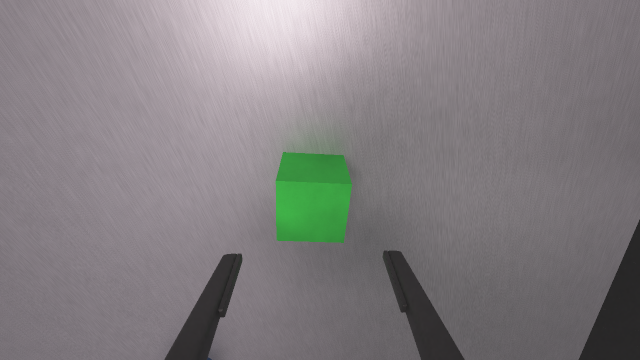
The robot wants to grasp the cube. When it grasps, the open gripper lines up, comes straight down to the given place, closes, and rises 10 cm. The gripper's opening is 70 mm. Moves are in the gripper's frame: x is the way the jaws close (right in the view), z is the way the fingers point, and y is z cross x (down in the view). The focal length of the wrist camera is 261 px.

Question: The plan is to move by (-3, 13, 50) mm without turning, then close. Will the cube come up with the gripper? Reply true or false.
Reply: false
